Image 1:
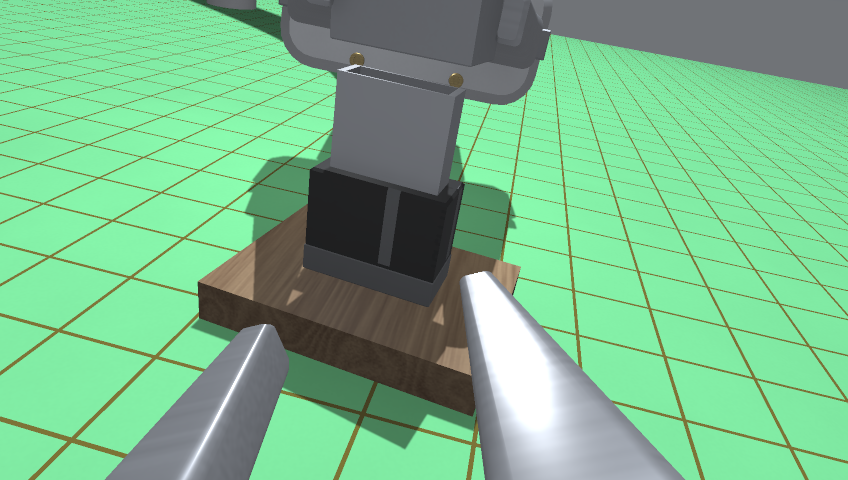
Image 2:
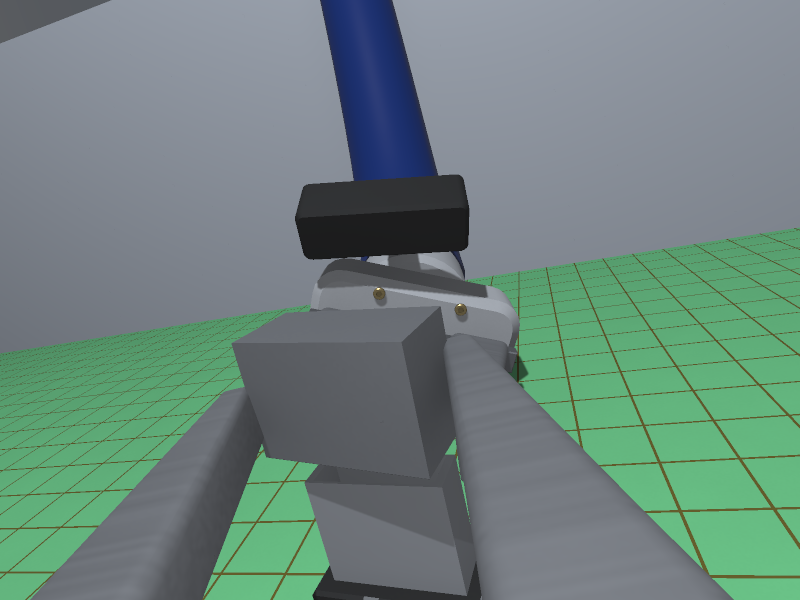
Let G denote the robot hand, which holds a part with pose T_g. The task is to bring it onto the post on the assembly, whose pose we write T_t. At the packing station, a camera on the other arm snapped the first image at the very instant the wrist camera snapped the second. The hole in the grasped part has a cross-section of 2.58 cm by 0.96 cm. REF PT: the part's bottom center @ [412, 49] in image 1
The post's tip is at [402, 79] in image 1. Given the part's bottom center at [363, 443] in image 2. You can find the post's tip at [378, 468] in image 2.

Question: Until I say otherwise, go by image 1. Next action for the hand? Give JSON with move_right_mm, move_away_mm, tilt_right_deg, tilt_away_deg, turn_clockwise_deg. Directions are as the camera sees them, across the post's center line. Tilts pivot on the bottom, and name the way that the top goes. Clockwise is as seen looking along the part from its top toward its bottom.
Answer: {"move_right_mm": -1.2, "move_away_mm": -1.2, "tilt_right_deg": 1, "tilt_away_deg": -1, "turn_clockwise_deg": -6}
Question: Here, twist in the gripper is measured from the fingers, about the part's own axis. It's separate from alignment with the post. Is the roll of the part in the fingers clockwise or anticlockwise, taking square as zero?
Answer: Clockwise
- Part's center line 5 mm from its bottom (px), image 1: [415, 23]
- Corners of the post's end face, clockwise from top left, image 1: [337, 69], [355, 64], [466, 89], [455, 97]
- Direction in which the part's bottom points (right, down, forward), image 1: [-0.13, 0.89, 0.44]
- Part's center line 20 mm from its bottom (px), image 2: [335, 330]
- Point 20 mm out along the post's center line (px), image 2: [350, 360]
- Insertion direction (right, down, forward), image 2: [0.22, 0.94, 0.25]
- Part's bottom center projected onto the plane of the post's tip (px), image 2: [371, 474]
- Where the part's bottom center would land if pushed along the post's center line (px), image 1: [408, 79]
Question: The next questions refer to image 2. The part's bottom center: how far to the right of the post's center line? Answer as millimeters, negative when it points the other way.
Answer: -1.4
